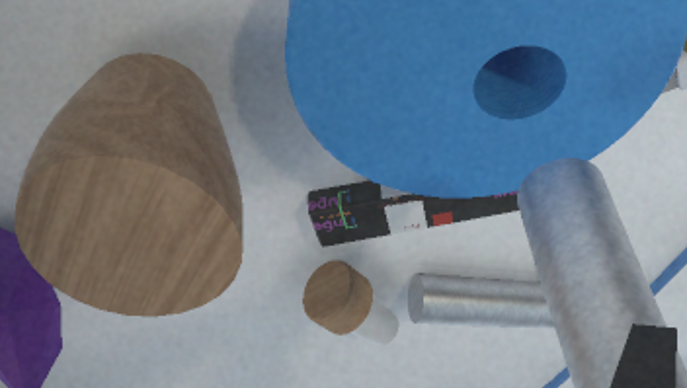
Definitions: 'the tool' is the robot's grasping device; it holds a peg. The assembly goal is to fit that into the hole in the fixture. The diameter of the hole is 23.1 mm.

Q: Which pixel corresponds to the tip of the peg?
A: (561, 192)
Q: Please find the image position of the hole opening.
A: (520, 84)
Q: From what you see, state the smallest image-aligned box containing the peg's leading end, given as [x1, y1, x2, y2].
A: [517, 158, 604, 223]
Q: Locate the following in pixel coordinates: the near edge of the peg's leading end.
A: (550, 161)
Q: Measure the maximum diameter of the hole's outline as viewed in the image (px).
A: 95 px
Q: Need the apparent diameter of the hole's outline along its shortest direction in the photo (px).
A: 70 px
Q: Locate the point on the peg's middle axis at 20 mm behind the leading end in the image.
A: (587, 265)
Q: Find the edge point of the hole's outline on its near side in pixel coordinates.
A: (509, 48)
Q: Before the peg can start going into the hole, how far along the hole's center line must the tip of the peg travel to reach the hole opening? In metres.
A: 0.0361 m
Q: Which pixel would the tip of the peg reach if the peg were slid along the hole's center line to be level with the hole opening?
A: (523, 79)
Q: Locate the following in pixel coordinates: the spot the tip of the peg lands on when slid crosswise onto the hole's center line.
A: (557, 197)
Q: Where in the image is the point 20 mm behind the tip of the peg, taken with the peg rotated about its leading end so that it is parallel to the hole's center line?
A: (589, 270)
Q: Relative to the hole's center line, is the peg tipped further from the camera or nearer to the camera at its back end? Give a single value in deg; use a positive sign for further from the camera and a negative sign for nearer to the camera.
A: -5.2
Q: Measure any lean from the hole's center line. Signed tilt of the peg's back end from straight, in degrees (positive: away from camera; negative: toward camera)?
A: -5.2°
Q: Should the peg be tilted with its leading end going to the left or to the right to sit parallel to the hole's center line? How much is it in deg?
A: left, 0.2°
